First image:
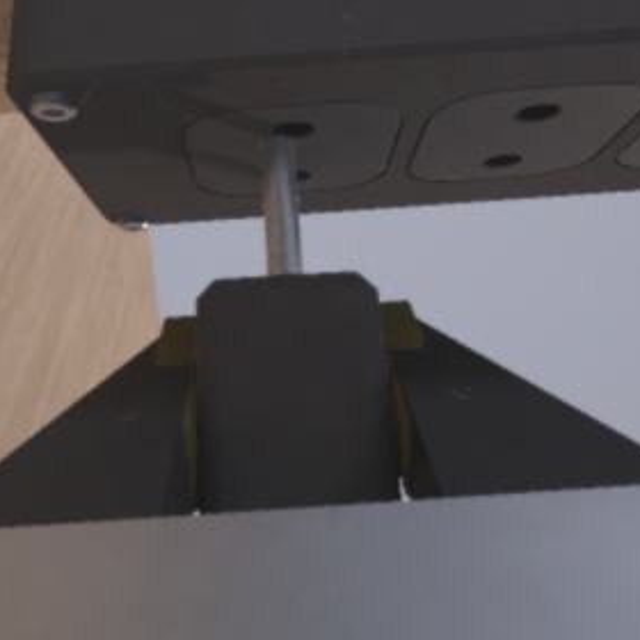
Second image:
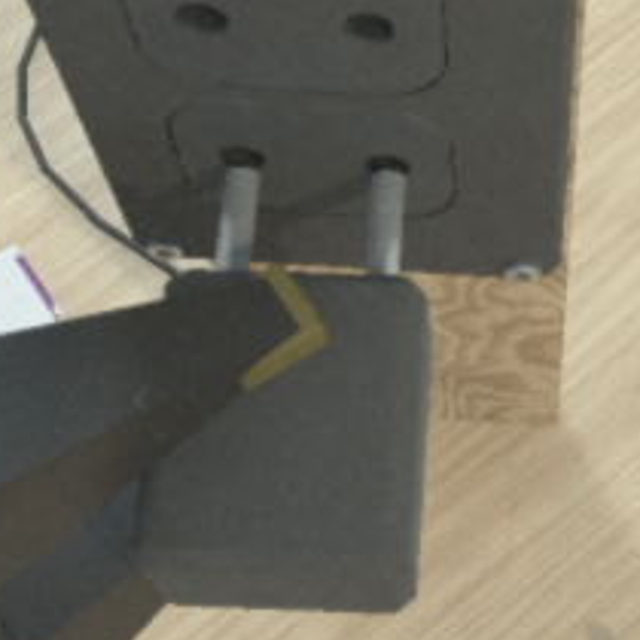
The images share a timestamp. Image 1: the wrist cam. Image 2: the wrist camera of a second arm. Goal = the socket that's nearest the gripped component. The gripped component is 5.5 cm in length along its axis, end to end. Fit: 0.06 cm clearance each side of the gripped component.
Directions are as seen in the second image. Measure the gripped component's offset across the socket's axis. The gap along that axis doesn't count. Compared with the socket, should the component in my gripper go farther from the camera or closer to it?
It should go closer to the camera.
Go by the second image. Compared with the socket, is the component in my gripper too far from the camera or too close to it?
It's too far from the camera.
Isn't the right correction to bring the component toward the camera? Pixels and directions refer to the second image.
Yes
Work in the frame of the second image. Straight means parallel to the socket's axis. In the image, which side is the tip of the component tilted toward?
Left
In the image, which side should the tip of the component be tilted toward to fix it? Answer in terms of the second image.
Right
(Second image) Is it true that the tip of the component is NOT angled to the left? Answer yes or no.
no
